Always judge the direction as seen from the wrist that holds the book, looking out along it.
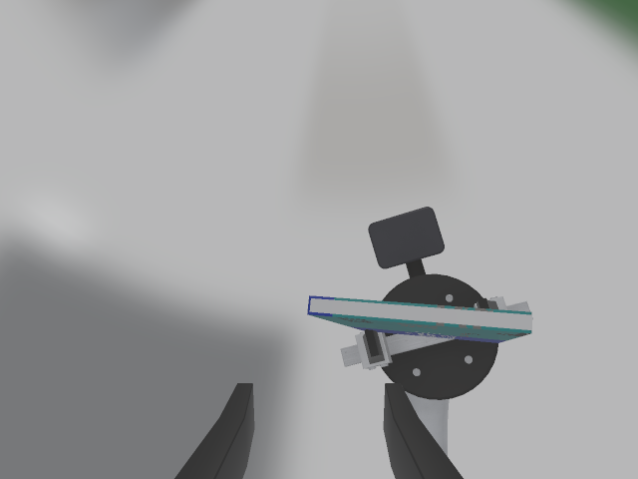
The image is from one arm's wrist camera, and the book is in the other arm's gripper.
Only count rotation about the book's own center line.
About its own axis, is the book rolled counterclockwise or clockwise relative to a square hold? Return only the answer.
Counterclockwise
